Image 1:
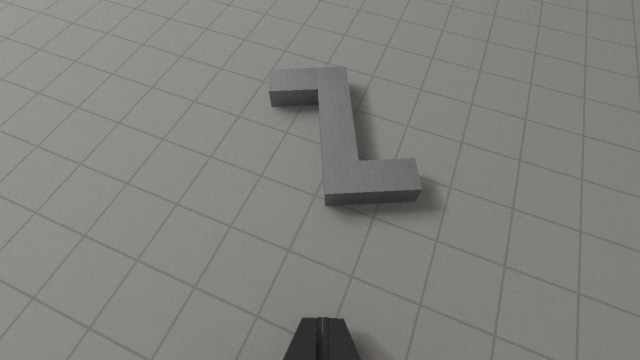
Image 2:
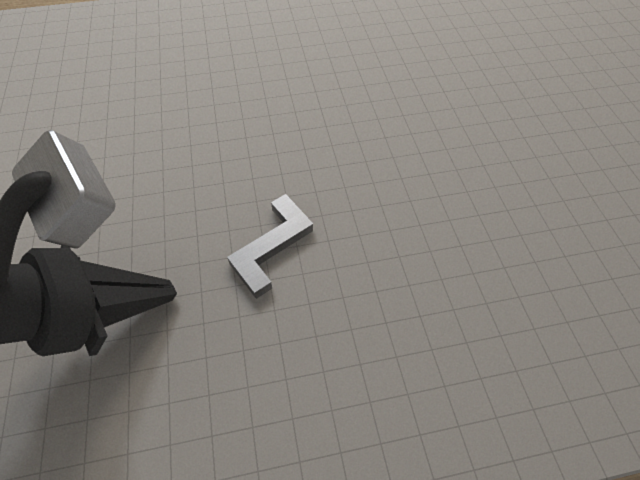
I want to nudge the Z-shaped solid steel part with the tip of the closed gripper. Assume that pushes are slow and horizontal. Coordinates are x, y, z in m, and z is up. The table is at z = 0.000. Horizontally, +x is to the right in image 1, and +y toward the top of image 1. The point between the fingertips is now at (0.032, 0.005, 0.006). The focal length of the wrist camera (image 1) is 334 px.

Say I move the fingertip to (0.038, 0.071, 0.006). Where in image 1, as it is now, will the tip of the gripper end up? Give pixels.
(333, 178)

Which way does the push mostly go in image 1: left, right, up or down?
up

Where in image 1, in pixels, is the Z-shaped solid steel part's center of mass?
(336, 130)

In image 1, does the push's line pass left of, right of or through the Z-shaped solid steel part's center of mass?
Through it

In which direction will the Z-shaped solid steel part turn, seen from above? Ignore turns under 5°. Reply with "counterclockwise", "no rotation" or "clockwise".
no rotation
